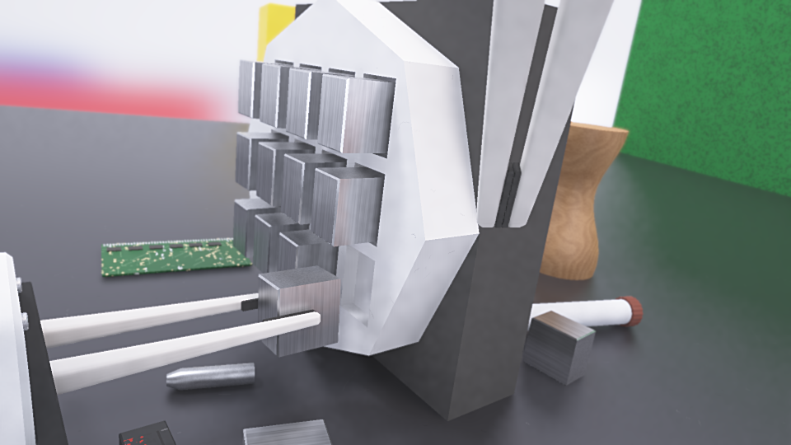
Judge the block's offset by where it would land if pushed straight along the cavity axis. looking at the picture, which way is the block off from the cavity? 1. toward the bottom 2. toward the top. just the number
1
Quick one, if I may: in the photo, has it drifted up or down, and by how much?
Down, 5.7 mm
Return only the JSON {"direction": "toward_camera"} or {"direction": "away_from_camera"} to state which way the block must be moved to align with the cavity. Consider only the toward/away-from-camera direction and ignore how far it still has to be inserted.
{"direction": "away_from_camera"}
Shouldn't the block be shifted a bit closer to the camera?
No
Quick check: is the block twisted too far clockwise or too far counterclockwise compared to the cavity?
counterclockwise
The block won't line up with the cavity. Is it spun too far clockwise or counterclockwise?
It's spun 5° too far counterclockwise.
